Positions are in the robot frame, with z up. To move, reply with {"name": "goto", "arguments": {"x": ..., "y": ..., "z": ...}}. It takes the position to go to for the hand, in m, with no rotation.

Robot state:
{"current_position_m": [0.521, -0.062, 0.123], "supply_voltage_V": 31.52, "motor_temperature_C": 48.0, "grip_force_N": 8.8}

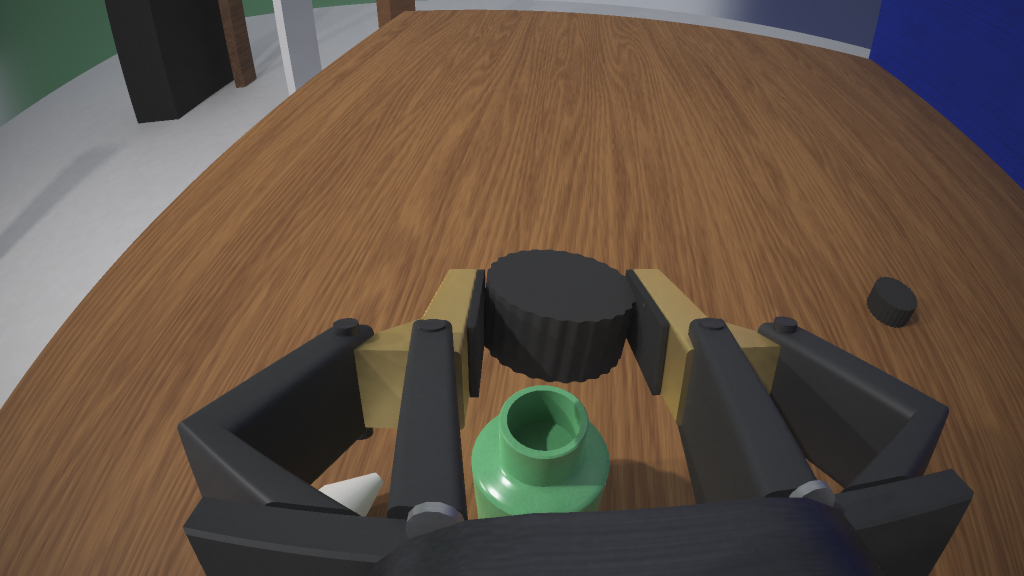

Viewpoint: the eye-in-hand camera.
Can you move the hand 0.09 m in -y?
{"name": "goto", "arguments": {"x": 0.521, "y": -0.152, "z": 0.123}}
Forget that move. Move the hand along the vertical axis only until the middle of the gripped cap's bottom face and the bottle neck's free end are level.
{"name": "goto", "arguments": {"x": 0.521, "y": -0.062, "z": 0.081}}
